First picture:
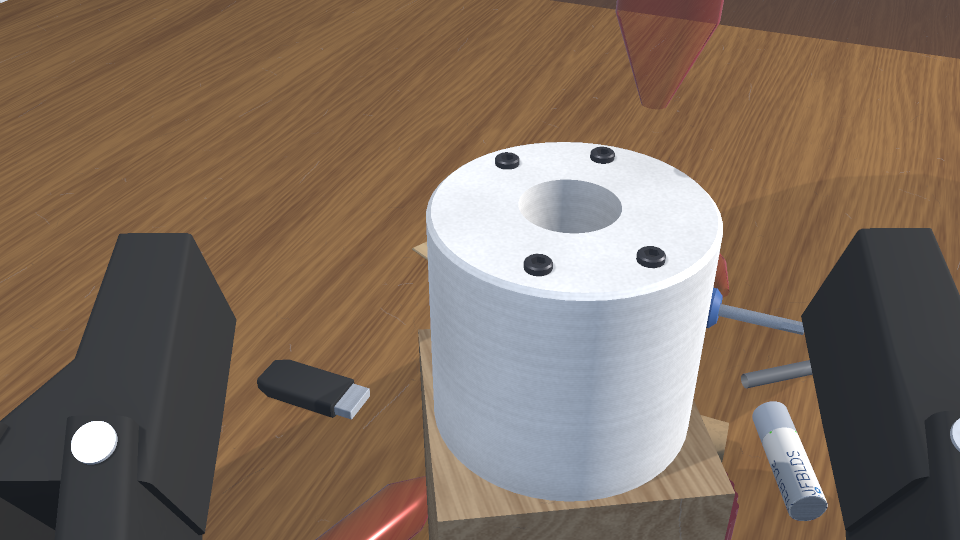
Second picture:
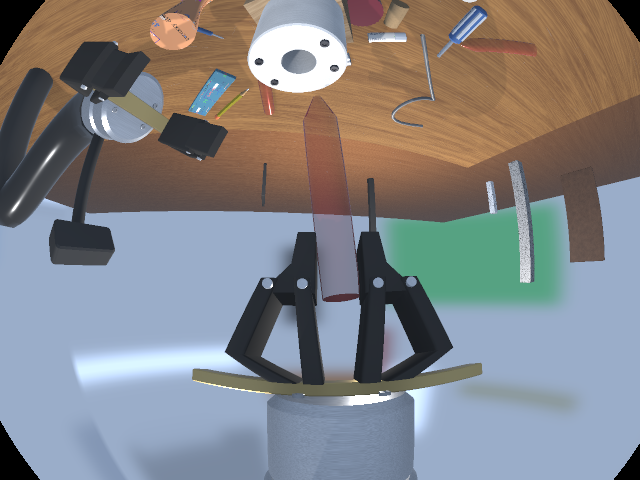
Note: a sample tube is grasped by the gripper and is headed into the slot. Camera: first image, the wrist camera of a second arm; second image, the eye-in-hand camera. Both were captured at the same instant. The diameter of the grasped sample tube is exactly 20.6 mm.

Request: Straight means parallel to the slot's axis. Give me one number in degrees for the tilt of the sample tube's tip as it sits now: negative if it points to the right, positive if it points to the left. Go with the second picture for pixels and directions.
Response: +6°

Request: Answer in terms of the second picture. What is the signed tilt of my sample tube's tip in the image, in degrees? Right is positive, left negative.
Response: -6°

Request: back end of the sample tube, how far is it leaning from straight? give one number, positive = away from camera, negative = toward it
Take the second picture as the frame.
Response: +2°

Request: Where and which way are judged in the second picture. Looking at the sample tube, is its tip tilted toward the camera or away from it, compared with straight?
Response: toward

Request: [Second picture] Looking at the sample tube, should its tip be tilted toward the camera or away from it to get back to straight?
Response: away

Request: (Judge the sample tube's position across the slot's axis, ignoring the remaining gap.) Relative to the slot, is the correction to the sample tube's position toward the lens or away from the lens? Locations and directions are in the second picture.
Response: Toward the lens

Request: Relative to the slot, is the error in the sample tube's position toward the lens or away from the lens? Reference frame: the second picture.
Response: Away from the lens

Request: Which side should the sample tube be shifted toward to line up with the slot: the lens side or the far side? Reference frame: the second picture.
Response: the lens side

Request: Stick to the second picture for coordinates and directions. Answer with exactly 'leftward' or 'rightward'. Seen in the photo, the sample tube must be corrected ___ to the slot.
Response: leftward

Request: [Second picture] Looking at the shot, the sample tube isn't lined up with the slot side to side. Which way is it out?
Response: Right
